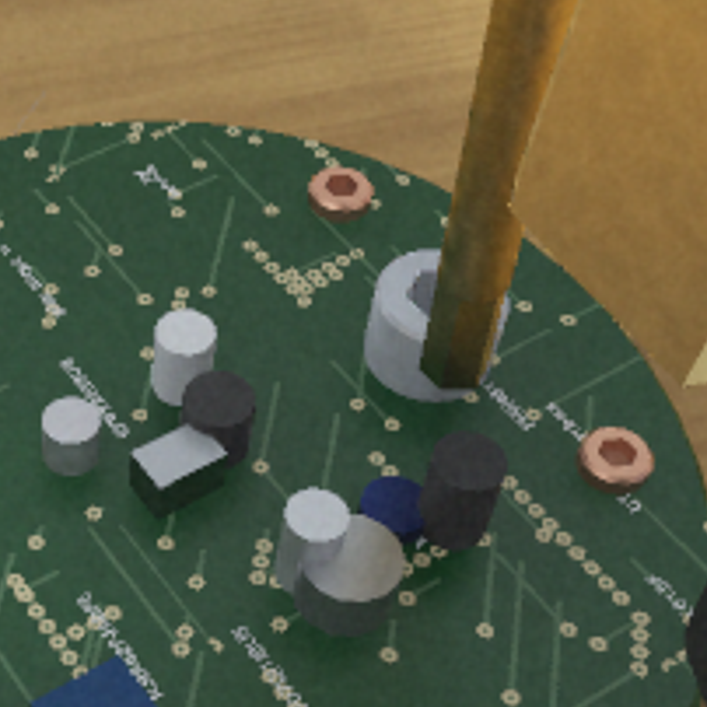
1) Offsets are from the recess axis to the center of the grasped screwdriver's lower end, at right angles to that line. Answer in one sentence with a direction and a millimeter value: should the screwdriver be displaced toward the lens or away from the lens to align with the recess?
It should be displaced 9.4 mm away from the lens.
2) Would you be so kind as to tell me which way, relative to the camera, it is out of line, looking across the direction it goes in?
Toward the camera
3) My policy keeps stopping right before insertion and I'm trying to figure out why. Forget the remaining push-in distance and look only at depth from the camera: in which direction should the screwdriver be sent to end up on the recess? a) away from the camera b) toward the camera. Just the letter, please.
a
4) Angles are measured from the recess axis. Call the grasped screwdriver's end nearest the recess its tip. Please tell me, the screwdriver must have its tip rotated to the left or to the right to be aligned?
To the left.
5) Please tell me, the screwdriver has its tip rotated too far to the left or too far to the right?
Too far to the right.
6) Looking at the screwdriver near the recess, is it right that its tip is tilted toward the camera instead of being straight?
Yes
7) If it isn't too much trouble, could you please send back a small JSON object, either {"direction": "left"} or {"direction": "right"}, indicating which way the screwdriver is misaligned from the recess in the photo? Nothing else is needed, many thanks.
{"direction": "right"}
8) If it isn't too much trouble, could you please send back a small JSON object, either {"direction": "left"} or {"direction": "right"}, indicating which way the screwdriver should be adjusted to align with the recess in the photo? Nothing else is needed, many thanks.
{"direction": "left"}
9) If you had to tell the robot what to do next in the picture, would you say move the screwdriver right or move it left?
I'd say move it left.
